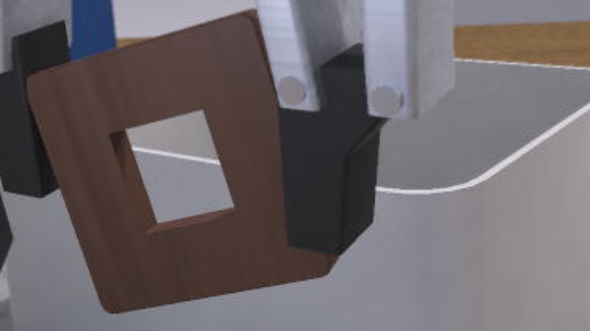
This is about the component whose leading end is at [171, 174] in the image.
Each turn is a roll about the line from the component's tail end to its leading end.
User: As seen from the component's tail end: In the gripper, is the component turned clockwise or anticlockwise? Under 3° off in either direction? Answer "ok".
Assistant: clockwise
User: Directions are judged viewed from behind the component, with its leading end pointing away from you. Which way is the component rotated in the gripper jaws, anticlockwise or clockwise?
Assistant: clockwise
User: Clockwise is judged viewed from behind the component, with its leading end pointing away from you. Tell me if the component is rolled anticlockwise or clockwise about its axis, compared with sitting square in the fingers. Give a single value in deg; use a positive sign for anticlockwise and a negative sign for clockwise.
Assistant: -17
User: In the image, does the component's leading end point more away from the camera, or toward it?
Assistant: toward
